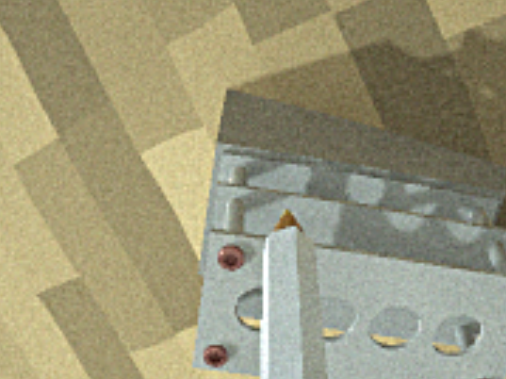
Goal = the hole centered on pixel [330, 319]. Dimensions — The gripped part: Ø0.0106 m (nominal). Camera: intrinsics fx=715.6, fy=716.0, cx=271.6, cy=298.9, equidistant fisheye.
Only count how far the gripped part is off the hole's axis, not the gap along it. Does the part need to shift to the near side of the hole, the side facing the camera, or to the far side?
far
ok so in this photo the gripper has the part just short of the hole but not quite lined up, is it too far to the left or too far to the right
too far to the left
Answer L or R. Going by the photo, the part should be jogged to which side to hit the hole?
R
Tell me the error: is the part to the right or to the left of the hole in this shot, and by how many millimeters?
To the left, 7.7 millimeters
